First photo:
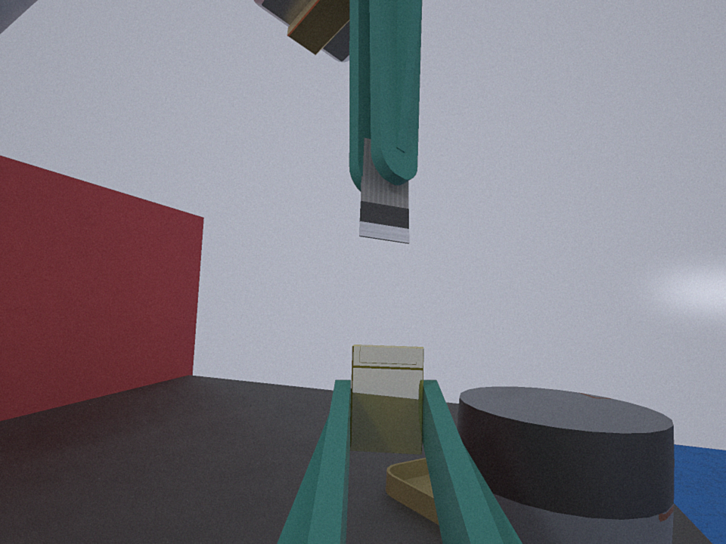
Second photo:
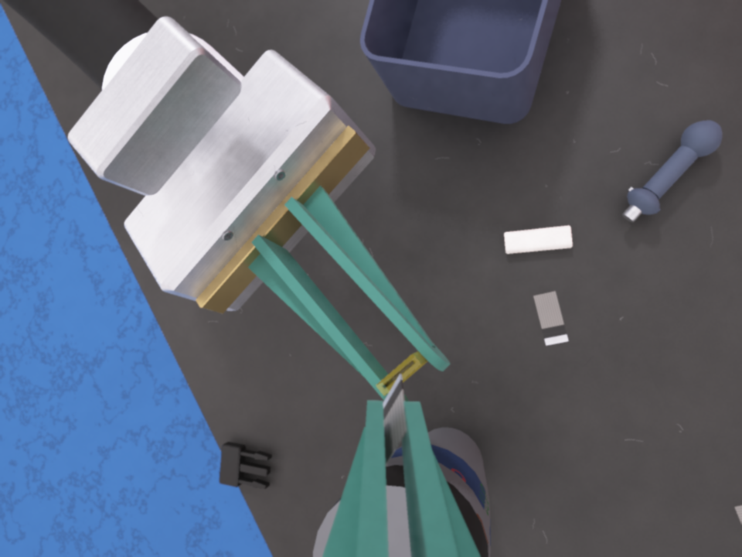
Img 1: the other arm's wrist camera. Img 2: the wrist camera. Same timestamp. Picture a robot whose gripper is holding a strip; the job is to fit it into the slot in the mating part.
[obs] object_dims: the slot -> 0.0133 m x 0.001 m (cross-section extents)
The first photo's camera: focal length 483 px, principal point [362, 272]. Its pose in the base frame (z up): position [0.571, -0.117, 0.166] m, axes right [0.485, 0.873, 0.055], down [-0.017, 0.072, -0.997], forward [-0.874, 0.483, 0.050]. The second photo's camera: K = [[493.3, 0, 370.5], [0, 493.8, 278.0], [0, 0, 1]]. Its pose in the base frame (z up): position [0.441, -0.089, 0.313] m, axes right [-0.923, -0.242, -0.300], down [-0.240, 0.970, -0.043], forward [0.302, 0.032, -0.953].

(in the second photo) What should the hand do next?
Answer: Tilt the strip's back end 15° to the left and 15° toward the top of the picture, pivoting on its tip. Roll it 19° clockwise, as seen from its back end. Shift the strip 3.5 mm to the left and 1.6 mm toward the top of the picture. Then guide it straight in.
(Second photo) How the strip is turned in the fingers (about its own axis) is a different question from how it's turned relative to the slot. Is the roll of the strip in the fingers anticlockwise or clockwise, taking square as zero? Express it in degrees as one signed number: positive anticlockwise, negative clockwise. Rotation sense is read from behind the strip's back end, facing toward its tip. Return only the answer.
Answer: -27
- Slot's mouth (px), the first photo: [388, 346]
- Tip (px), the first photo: [384, 239]
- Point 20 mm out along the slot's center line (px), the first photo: [390, 262]
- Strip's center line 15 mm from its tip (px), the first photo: [385, 189]
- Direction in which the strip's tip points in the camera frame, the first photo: [-0.03, 0.91, -0.42]
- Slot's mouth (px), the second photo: [398, 374]
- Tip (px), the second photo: [389, 393]
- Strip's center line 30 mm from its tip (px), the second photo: [393, 451]
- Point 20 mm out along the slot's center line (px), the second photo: [382, 383]
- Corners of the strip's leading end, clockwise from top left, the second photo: [400, 373], [401, 374], [379, 412], [377, 411]
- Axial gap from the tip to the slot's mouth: 25.8 mm
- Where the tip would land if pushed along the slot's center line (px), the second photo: [408, 380]
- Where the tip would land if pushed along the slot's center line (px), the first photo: [382, 344]
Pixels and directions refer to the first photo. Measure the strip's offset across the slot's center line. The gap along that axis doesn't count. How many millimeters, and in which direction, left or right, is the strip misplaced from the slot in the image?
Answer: 1.5 mm, left
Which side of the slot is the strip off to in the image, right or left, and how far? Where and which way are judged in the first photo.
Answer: Left, 1.5 mm
